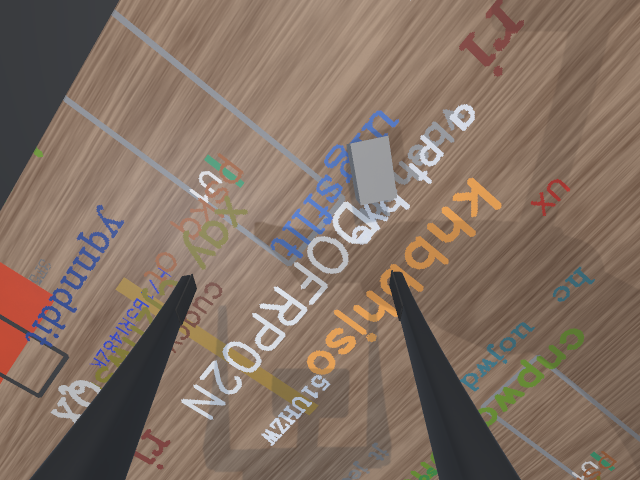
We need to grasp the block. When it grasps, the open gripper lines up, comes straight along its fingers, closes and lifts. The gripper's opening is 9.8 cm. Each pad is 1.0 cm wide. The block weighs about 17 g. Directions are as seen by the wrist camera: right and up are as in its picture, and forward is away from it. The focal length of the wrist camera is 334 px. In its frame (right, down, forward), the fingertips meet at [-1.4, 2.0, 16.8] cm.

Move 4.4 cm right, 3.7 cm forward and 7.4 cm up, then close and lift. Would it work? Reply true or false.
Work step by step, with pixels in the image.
Open fingertips: [289, 153] and [449, 150]
Their height above the table: 0.8 cm
Way in: clear.
The fingers overlap it by 2.0 cm from their tips.
Width at the pads: 2.4 cm
Once gripped, the pads press on it head-on.
Weight: about 17 g
Center of mass: [370, 170]
The pads can hold that.
Answer: true

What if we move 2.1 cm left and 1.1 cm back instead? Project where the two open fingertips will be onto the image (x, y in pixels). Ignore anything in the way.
[140, 284] and [349, 280]

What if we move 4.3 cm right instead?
[281, 281] and [475, 277]

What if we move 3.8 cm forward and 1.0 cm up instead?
[218, 257] and [377, 254]

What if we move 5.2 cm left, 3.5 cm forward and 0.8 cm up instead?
[131, 261] and [293, 258]

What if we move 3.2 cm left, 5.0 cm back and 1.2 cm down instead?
[50, 333] and [330, 327]

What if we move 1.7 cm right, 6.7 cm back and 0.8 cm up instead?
[167, 283] and [493, 277]

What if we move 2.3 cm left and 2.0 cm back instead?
[125, 286] and [347, 282]
